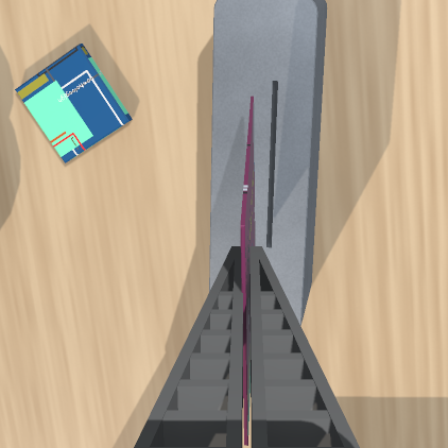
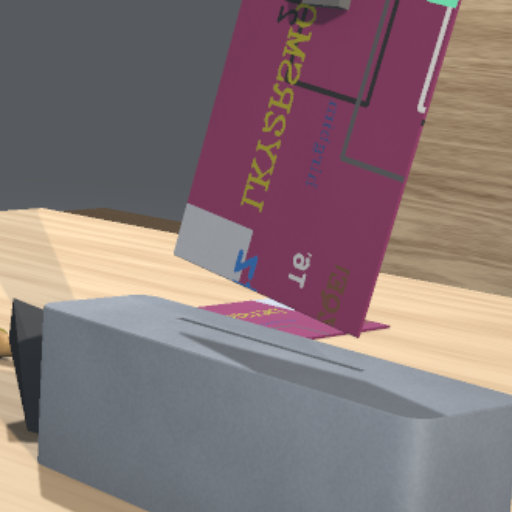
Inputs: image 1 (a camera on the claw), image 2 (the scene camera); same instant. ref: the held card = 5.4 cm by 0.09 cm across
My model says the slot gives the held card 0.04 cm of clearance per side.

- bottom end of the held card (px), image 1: (253, 180)
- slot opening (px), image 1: (272, 166)
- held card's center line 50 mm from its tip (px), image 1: (249, 258)
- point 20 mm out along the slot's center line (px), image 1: (262, 182)
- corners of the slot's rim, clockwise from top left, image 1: (272, 82), (278, 82), (271, 246), (266, 245)
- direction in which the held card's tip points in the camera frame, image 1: [0.03, -0.40, 0.91]
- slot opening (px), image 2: (265, 342)
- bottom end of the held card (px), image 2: (260, 294)
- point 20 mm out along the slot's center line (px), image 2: (272, 246)
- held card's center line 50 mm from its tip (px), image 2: (331, 48)
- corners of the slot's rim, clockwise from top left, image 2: (177, 318), (183, 318), (364, 370), (357, 370)
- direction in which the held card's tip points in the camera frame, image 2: [-0.26, 0.94, 0.22]
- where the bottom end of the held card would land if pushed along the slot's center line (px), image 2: (257, 346)
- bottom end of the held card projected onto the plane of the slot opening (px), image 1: (258, 171)

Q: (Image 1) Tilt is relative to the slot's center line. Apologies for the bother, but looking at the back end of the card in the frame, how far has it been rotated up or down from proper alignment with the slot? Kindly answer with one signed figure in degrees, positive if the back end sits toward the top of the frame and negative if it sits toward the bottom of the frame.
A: -8°

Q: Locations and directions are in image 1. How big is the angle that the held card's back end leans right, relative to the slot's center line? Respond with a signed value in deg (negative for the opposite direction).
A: 9

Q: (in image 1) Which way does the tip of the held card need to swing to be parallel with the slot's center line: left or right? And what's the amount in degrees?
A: right, 9°

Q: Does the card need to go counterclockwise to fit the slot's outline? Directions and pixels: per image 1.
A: No

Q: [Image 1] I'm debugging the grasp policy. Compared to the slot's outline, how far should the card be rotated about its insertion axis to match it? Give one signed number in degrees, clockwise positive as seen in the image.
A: 2°

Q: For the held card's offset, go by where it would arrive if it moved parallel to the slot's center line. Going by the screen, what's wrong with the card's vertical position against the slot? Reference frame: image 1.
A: It's low

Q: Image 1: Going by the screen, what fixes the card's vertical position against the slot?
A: Bring it higher

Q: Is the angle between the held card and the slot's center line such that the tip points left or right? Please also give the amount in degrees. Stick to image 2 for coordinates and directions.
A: left, 12°

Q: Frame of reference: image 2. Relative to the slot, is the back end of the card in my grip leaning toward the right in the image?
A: Yes
